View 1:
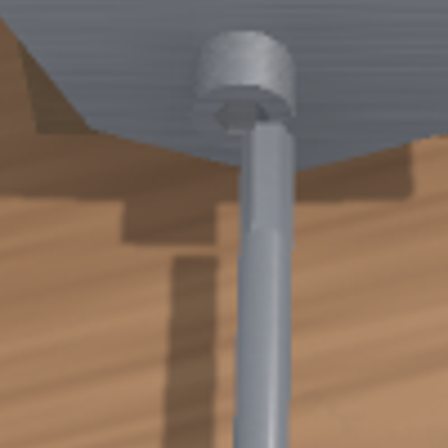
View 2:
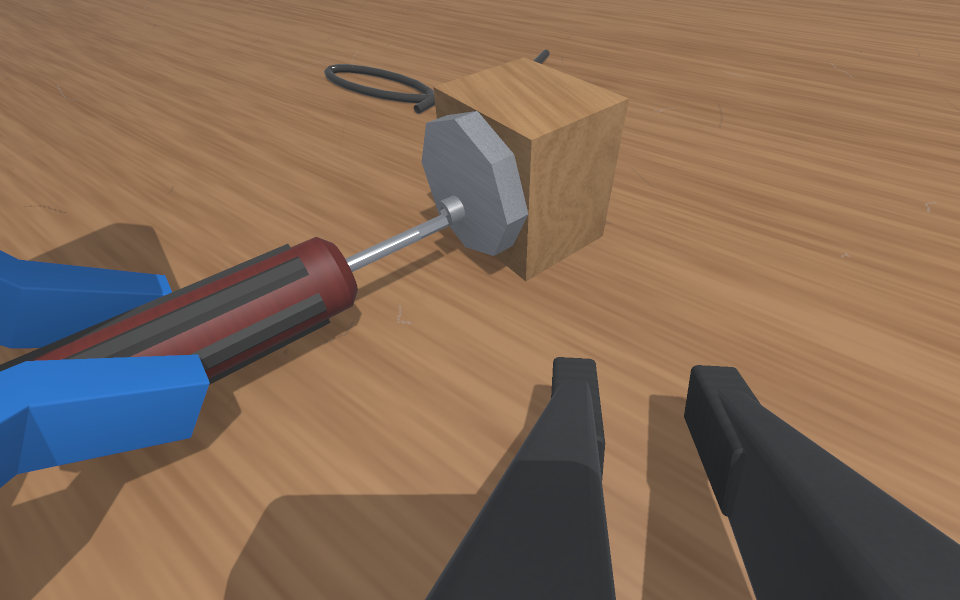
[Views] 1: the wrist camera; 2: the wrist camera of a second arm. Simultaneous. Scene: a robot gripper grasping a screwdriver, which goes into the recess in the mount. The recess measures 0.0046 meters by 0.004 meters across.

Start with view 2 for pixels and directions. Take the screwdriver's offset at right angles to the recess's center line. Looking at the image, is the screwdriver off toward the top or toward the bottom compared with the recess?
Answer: It's off toward the bottom of the image.
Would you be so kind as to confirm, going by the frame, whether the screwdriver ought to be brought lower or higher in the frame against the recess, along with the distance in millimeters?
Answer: Higher, 1.9 mm
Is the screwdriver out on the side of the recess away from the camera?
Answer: No
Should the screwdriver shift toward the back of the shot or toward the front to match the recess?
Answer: Toward the back
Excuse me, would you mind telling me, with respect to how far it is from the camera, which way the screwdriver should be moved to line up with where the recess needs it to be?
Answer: Farther from the camera
